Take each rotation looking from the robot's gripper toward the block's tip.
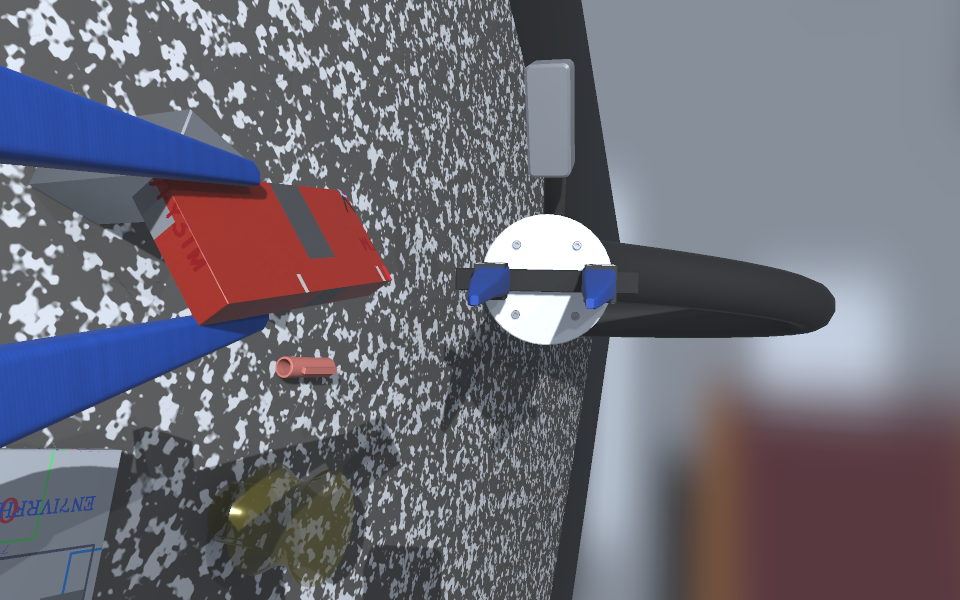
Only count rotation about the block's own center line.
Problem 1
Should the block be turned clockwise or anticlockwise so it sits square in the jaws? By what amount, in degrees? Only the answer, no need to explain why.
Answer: 29° clockwise
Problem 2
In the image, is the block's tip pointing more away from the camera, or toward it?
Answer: Away
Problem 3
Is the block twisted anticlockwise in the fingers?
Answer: Yes
